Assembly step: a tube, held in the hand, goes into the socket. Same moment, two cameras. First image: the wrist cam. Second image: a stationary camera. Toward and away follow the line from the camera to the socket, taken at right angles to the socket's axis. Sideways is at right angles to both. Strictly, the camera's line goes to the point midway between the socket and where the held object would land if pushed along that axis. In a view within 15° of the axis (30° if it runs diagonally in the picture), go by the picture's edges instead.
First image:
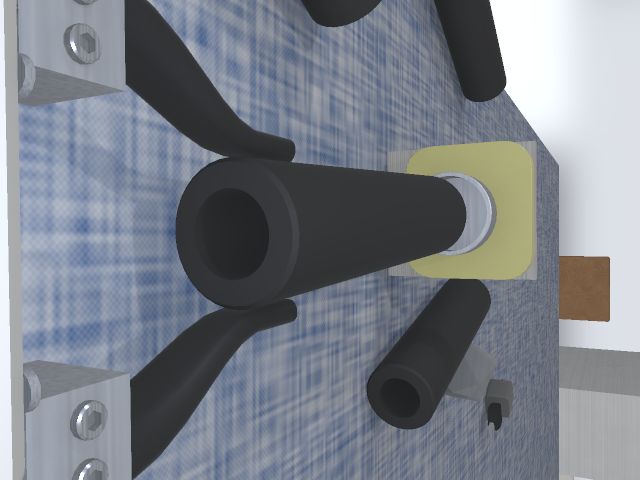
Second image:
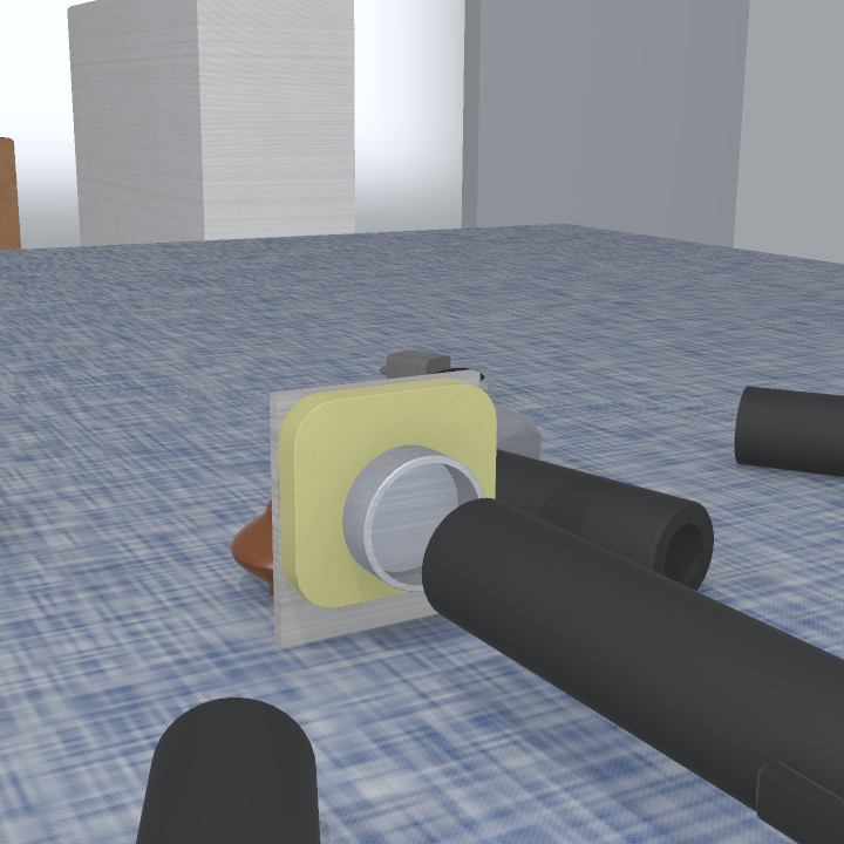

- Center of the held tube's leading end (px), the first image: (427, 215)
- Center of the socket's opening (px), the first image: (448, 213)
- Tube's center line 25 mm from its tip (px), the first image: (407, 217)
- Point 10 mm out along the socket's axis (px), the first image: (442, 213)
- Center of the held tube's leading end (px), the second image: (475, 560)
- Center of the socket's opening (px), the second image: (427, 524)
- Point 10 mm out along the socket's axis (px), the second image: (446, 535)
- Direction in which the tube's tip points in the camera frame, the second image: [-0.54, -0.23, 0.81]
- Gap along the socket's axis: 2.3 cm
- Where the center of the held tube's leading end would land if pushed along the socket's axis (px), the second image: (430, 535)
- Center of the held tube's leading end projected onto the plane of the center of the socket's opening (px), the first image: (441, 216)
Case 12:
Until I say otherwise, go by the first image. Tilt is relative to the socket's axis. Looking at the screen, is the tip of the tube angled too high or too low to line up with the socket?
Too high
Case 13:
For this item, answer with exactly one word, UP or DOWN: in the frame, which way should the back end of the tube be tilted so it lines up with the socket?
UP
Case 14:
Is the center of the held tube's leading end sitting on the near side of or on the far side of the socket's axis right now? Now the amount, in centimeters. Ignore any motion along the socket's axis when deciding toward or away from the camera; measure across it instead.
0.3 cm to the far side
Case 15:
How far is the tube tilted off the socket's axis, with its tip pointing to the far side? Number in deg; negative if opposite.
-1
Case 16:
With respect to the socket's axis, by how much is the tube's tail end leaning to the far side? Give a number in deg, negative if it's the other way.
1
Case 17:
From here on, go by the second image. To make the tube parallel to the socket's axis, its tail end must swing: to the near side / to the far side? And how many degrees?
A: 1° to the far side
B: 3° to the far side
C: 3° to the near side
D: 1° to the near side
C
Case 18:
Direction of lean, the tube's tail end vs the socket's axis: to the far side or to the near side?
Far side
